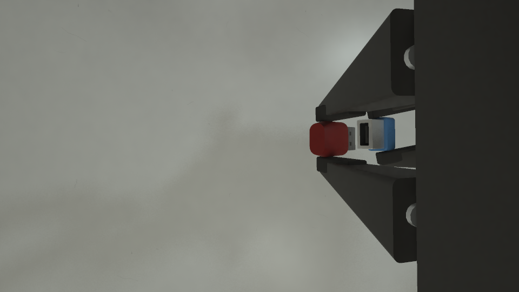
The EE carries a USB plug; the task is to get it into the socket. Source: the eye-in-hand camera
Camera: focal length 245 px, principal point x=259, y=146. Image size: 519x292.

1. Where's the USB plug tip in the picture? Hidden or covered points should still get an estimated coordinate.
x=351, y=138

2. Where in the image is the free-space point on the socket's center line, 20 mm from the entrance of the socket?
x=342, y=134

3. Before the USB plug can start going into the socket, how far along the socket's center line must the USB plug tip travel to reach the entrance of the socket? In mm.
11.2 mm

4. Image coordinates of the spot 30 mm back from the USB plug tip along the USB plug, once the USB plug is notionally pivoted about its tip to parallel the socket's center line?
x=313, y=139

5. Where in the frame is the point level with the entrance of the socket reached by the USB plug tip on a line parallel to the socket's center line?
x=362, y=138

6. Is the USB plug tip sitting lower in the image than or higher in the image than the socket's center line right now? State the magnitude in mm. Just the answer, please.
lower, 2.2 mm

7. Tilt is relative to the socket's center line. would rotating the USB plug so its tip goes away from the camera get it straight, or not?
no

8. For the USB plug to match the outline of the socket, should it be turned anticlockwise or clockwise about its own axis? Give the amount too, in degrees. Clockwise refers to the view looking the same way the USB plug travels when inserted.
0°

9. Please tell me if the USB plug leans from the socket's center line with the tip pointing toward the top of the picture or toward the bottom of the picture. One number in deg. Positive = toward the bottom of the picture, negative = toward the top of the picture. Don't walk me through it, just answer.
1
